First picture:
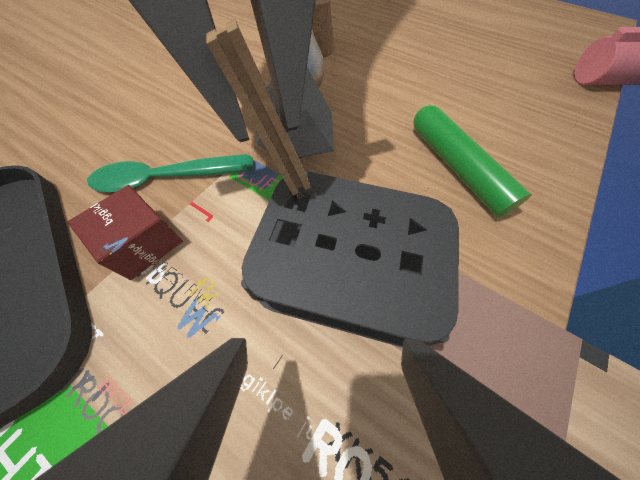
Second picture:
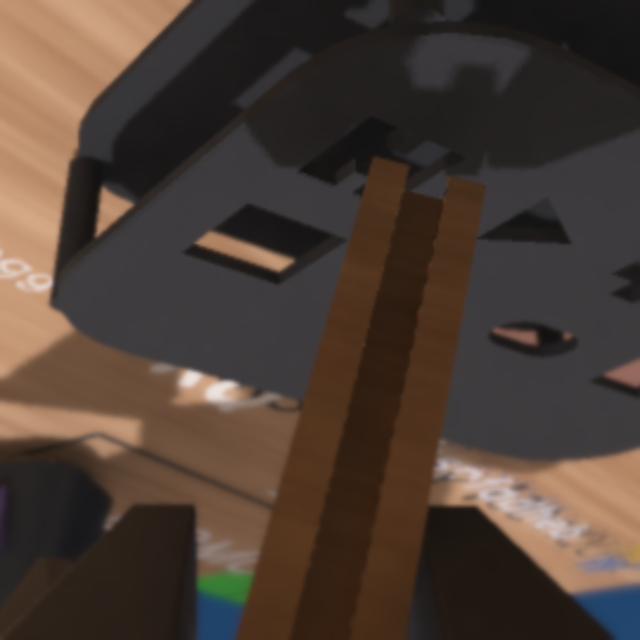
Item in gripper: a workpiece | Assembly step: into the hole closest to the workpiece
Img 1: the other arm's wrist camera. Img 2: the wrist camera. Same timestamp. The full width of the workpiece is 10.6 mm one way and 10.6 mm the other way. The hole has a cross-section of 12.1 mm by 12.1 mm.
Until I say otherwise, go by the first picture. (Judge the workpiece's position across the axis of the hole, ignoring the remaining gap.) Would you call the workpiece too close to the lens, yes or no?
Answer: No
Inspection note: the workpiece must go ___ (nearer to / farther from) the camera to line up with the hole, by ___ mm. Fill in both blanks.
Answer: Nearer to, 4.9 mm
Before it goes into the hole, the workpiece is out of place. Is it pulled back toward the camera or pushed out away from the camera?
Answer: Pushed out
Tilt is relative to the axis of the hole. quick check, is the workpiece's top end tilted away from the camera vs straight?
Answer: yes
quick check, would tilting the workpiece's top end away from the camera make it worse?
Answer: yes
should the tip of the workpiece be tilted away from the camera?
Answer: yes
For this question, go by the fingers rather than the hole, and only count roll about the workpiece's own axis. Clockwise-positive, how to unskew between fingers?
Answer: -4°
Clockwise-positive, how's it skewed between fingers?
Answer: +4°
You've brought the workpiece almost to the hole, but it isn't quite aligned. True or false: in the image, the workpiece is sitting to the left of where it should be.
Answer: False
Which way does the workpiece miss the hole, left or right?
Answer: right
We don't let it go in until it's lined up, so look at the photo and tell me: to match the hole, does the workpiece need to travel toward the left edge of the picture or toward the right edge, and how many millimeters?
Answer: Toward the left edge, 2.0 mm
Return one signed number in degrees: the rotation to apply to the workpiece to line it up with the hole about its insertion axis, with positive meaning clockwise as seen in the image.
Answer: 32
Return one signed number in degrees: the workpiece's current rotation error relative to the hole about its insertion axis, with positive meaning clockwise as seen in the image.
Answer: -32
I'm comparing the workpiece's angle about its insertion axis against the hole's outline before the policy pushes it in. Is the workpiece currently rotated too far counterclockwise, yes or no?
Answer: Yes.
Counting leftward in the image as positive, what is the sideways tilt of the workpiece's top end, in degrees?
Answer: 17°
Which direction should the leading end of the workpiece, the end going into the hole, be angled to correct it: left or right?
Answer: left
